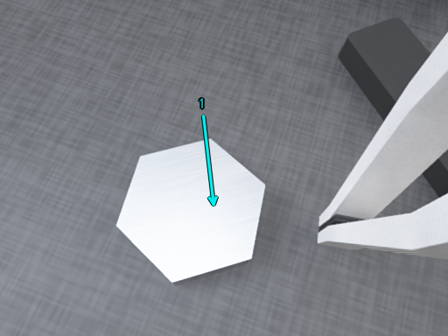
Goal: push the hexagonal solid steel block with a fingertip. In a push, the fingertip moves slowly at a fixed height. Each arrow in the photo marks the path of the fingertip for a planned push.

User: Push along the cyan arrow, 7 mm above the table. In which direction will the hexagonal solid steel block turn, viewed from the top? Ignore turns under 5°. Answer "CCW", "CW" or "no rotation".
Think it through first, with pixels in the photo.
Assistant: The push goes from (203, 116) to (213, 204).
In the photo, it goes mostly down.
The center of mass is at (193, 210).
The push's line passes right of the center of mass.
Pushing down, right of the center of mass, turns it clockwise.
Answer: CW
